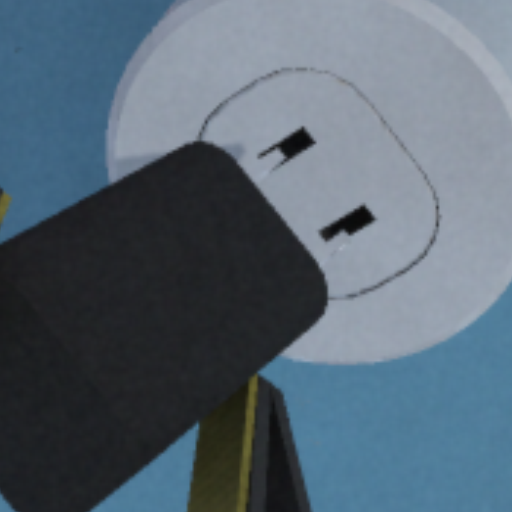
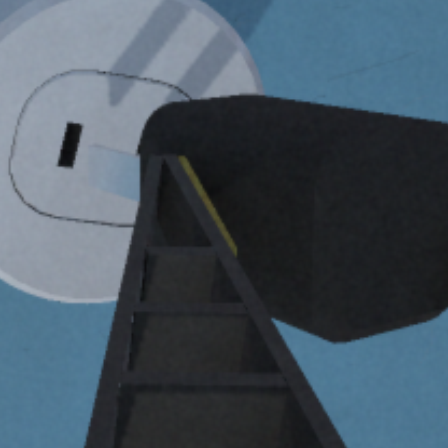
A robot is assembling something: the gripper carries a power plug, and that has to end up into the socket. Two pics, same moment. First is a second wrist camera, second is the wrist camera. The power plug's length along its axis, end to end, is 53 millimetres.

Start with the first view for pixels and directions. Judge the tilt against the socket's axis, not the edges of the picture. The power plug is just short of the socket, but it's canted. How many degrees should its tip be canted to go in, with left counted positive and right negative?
+19°
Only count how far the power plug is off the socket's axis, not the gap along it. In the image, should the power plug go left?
No
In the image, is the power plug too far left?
Yes
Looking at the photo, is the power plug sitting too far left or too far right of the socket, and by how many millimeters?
Too far left, 1.0 mm
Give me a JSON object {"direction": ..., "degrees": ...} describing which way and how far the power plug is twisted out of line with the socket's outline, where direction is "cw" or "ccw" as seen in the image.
{"direction": "ccw", "degrees": 10}
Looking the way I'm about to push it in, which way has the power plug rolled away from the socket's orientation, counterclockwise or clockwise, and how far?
Counterclockwise, 10°.
